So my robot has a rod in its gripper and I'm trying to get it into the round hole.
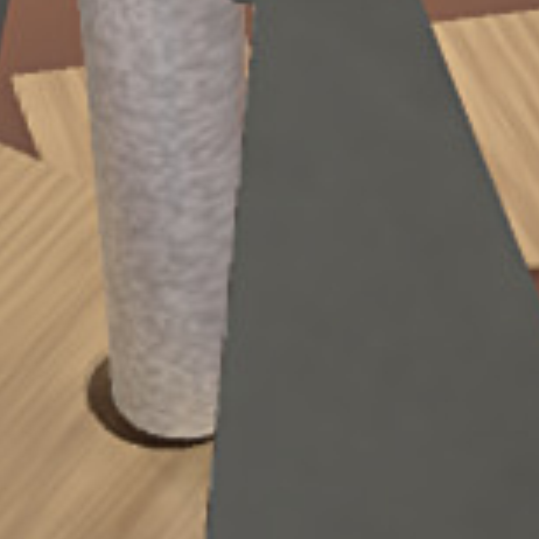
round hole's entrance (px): (164, 390)
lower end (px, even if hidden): (186, 389)
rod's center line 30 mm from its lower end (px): (166, 82)
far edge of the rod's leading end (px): (190, 342)
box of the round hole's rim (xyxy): [88, 336, 239, 446]
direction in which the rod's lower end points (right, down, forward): [0.04, 0.82, 0.56]
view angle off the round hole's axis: 45°
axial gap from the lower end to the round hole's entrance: 2.0 mm
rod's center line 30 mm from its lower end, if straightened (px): (214, 85)
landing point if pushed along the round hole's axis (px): (184, 408)
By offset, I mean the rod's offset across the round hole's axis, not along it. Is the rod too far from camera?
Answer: No
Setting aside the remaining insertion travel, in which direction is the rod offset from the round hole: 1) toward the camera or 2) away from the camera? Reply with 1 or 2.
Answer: 1
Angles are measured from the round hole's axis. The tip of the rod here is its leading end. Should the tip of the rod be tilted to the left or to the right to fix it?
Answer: The tip should be tilted to the left.
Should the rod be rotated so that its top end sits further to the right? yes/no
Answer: yes
